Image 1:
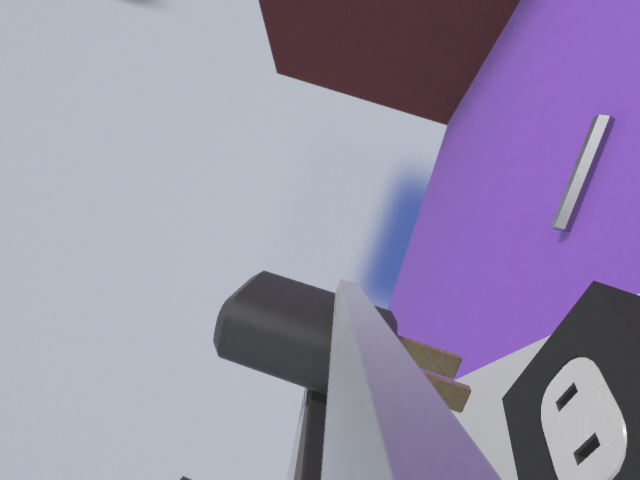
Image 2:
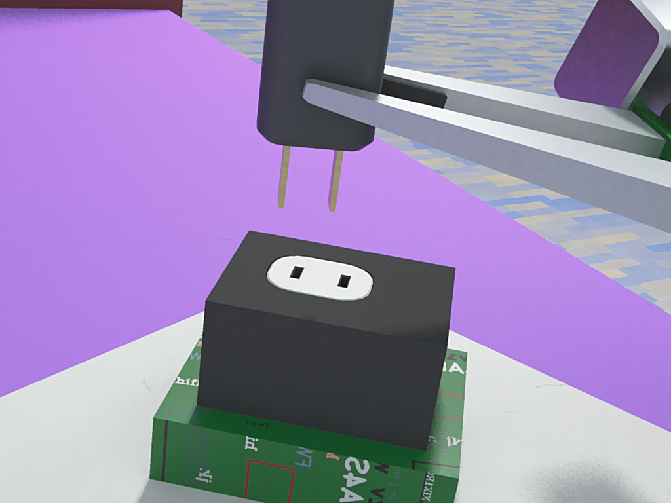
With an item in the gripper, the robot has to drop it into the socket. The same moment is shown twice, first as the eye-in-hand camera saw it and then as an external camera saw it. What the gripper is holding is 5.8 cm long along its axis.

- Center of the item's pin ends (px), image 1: [462, 382]
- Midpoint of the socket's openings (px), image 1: [575, 421]
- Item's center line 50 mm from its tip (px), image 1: [266, 317]
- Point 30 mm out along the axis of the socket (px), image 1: [438, 370]
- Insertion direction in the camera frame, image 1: [0.94, 0.33, -0.10]
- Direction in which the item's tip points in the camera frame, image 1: [0.95, 0.29, -0.12]
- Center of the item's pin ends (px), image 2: [306, 205]
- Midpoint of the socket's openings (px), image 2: [320, 276]
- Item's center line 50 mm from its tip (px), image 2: [330, 5]
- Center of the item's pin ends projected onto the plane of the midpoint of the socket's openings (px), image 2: [296, 282]
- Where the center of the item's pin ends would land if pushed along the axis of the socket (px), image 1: [553, 416]

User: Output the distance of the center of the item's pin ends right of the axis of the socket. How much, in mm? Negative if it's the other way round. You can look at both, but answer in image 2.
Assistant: -6.0

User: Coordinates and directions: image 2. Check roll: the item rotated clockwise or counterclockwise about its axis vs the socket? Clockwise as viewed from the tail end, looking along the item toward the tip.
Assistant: Counterclockwise

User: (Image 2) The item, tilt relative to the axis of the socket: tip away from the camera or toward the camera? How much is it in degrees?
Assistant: Away, 3°

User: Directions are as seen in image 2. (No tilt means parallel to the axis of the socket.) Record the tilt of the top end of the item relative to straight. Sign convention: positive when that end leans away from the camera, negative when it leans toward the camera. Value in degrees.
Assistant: -3°

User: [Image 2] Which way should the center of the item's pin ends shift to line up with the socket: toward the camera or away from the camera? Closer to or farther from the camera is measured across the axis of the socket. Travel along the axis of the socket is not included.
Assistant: Away

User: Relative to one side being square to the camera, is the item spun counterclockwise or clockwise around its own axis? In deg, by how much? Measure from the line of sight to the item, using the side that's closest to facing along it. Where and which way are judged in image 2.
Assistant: Counterclockwise, 6°
